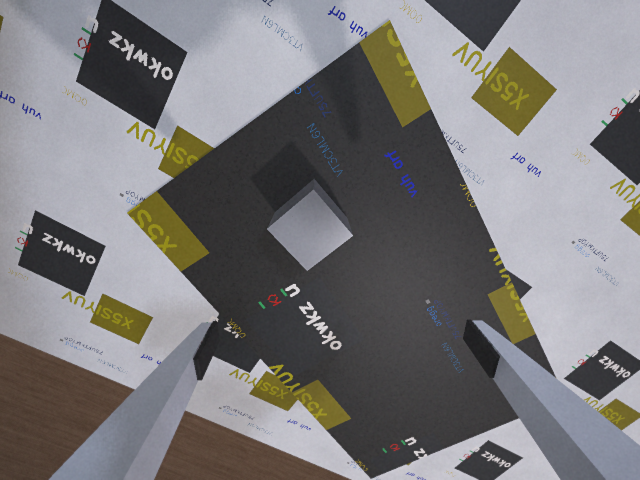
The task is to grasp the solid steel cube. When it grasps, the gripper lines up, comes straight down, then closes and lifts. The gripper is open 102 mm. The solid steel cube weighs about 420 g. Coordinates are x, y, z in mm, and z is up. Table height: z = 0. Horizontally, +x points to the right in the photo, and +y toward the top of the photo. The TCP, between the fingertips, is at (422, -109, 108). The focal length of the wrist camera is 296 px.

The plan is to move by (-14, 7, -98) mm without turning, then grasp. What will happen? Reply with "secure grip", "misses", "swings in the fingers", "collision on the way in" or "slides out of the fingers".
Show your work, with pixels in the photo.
Open fingertips: (239, 233) and (382, 232)
Their height above the table: 10 mm
Way in: clear.
The fingers overlap it by 27 mm from their tips.
They meet a corner or a slope.
That's too steep for friction to hold.
Answer: slides out of the fingers

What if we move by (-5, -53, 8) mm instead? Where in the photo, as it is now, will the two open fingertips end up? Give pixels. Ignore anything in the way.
(216, 438) and (440, 436)

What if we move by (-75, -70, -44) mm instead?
(134, 377) and (295, 376)

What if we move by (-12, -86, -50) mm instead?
(238, 387) and (389, 386)

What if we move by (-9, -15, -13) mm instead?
(211, 339) and (426, 337)

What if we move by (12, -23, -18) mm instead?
(259, 345) and (463, 343)

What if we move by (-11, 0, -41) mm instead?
(222, 281) and (409, 280)

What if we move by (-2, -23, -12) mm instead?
(228, 353) and (440, 351)

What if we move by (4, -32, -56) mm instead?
(259, 314) and (421, 313)
